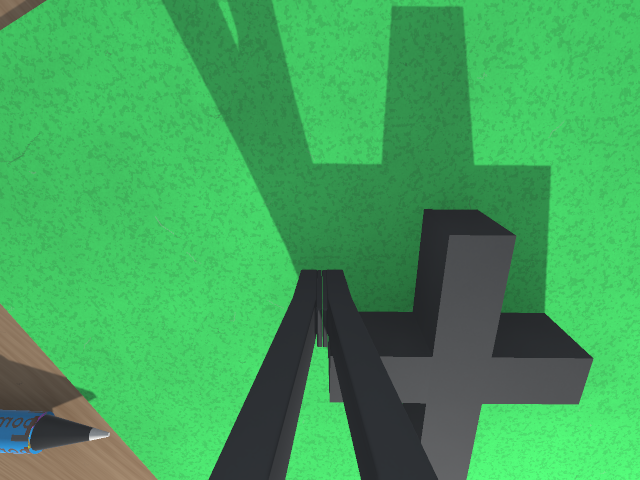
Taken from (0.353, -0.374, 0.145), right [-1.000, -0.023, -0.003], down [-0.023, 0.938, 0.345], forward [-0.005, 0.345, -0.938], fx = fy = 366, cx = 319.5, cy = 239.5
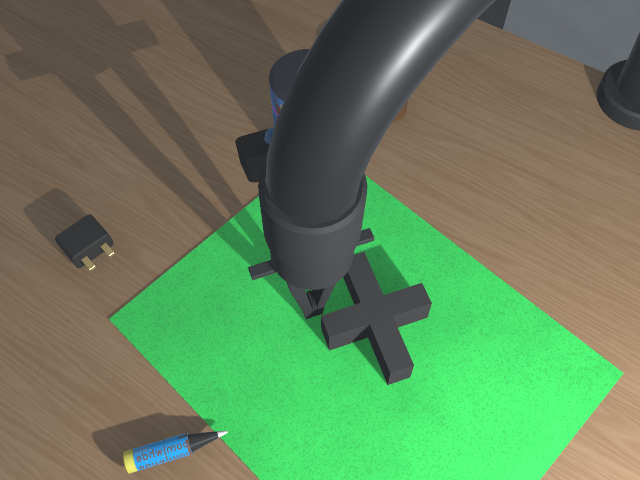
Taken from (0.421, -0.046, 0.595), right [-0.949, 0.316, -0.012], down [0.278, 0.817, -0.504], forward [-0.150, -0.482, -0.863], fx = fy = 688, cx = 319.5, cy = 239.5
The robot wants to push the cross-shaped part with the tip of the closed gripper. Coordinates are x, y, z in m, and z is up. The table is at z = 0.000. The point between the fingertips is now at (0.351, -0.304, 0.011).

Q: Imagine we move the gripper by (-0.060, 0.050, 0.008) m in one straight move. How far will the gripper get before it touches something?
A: About 0.013 m
